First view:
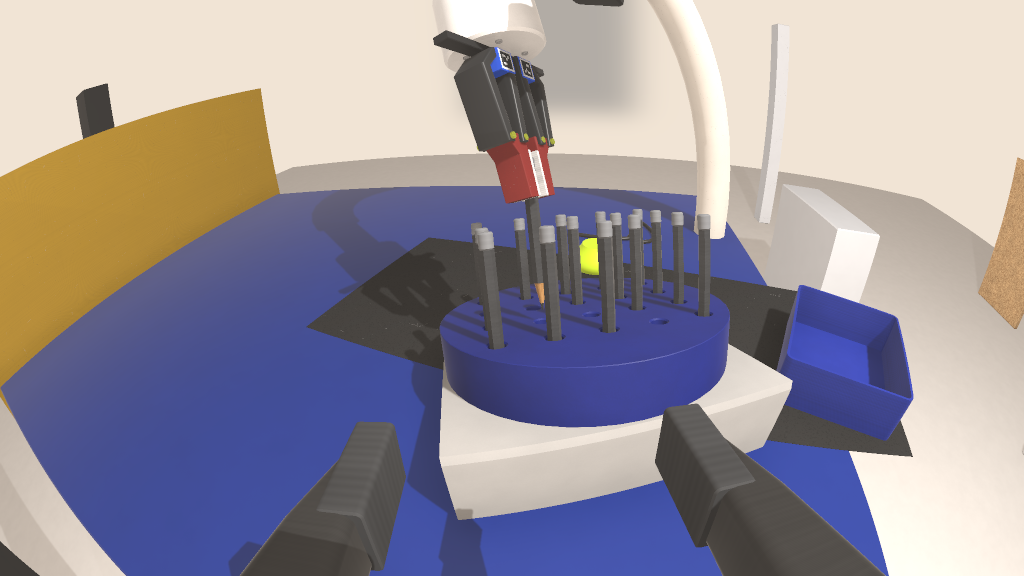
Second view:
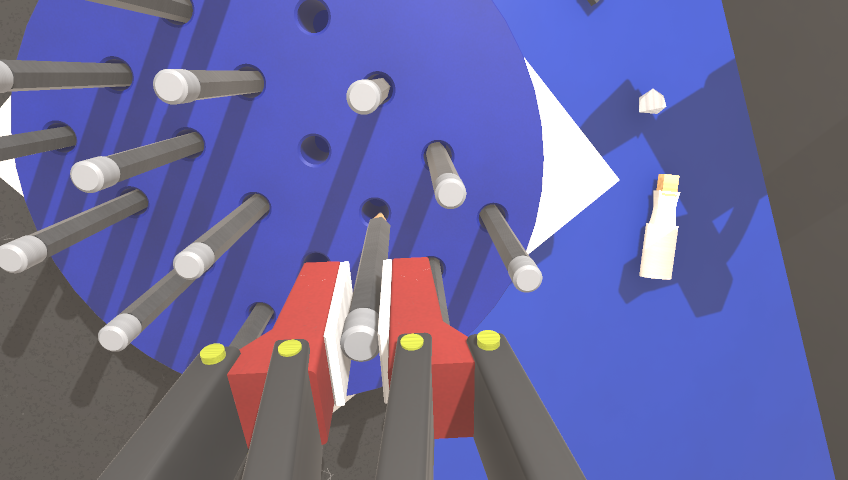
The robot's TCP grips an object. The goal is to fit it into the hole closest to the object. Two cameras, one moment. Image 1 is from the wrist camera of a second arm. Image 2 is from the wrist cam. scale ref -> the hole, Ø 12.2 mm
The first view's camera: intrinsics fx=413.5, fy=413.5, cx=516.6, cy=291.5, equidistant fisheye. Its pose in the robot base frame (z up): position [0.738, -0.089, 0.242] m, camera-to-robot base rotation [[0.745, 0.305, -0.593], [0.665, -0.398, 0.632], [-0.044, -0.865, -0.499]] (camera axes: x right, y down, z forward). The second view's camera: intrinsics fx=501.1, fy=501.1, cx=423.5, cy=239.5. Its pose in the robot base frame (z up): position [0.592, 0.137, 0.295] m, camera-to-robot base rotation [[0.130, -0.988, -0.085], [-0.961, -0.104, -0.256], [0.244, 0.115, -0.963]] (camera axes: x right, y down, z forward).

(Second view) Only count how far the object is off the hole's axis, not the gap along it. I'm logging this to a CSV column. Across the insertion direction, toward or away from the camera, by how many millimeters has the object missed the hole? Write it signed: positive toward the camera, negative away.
3.3
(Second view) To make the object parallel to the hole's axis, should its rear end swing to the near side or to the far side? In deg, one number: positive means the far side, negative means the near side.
-0.7
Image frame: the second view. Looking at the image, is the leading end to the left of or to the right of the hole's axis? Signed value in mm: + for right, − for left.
2.4
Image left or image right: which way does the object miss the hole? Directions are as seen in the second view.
Image right
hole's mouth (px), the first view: (542, 320)
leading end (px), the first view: (542, 309)
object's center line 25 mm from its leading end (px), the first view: (539, 274)
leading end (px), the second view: (380, 213)
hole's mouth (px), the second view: (375, 213)
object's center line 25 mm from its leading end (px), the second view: (377, 231)
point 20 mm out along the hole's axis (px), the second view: (371, 226)
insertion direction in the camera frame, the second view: [-0.03, -0.32, 0.95]
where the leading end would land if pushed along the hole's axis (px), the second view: (381, 207)
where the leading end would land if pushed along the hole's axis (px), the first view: (543, 322)
